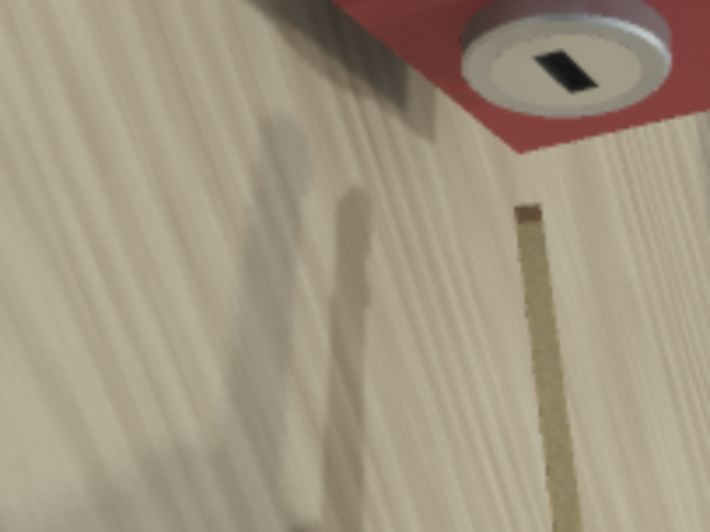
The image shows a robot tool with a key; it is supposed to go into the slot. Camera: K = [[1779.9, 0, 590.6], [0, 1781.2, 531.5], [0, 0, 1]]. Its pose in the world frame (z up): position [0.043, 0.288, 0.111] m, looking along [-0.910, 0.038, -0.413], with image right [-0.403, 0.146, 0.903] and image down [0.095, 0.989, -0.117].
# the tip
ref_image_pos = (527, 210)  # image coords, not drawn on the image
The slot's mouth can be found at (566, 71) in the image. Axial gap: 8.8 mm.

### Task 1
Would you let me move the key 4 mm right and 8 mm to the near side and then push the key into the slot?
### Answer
Not yet. Swing the key's tail end 6 deg left and 6 deg to the far side, pivoting on its tip. Roll it 26 deg counterclockwise, as seen from its tail end. Then make that move, and push it straight in.
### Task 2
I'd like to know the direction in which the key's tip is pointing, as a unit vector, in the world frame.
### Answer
[-0.33, -0.93, -0.13]
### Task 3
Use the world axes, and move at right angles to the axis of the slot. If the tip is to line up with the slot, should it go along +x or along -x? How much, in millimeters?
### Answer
6 mm +x
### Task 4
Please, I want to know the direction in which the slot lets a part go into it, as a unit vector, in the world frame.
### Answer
[-0.29, -0.96, 0.00]
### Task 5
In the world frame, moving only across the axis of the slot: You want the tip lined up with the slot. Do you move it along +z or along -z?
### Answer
+z
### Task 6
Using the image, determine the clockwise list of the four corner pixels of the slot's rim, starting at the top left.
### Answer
(531, 57), (562, 49), (599, 86), (570, 93)
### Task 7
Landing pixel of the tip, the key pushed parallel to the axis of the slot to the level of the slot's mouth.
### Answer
(525, 117)
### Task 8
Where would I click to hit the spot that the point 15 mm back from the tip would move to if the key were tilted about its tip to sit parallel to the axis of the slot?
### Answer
(530, 375)
